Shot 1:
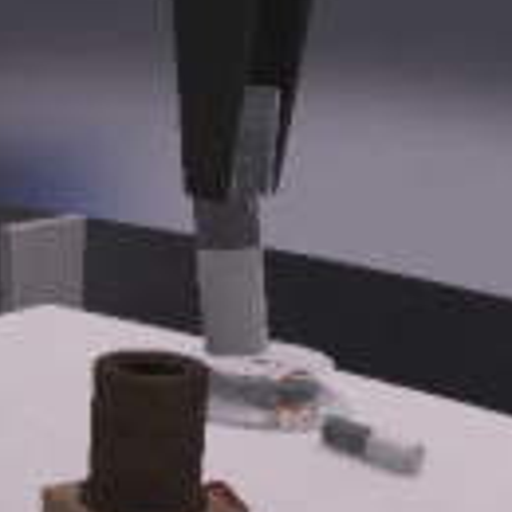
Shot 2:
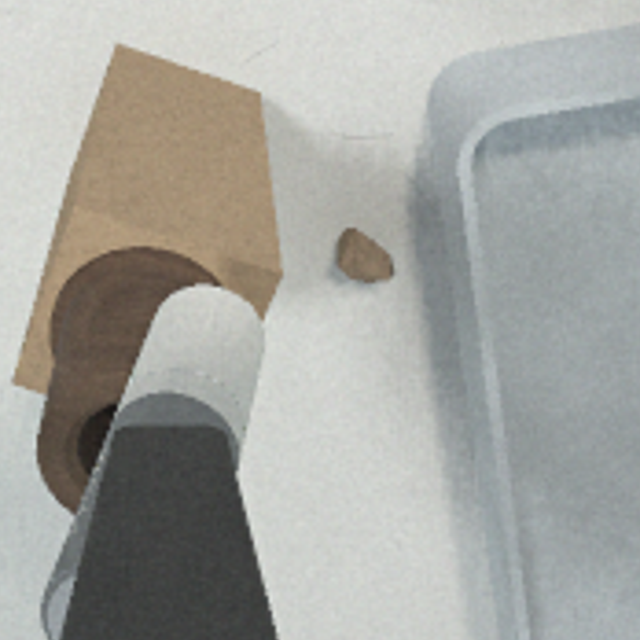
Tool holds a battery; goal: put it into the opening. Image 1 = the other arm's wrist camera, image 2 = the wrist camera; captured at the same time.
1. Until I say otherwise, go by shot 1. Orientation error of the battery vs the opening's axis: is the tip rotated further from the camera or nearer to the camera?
Nearer

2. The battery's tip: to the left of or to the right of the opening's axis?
Right

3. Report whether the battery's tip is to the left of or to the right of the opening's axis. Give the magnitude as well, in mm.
18.7 mm right

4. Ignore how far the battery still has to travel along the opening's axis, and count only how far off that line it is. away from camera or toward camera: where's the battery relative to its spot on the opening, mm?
away from camera, 11.2 mm

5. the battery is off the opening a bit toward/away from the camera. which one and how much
away, 11.2 mm

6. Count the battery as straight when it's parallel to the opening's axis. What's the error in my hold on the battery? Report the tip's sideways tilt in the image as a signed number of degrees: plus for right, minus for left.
8°

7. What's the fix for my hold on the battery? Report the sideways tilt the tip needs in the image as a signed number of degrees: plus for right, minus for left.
-8°
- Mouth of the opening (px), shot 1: [151, 364]
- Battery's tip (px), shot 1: [236, 352]
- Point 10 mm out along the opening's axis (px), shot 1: [153, 320]
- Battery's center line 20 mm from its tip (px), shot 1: [230, 264]
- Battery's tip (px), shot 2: [209, 334]
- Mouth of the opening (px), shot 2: [131, 456]
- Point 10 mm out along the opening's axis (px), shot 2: [126, 506]
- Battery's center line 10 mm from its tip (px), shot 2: [195, 378]
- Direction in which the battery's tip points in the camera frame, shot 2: [0.21, -0.33, 0.92]
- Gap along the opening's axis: 1.2 mm
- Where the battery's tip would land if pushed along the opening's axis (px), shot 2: [209, 329]
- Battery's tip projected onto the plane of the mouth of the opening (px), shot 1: [236, 357]

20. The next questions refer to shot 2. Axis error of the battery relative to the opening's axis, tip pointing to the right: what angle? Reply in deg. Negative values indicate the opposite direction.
9

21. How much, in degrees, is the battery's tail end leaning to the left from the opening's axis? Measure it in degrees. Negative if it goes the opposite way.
9
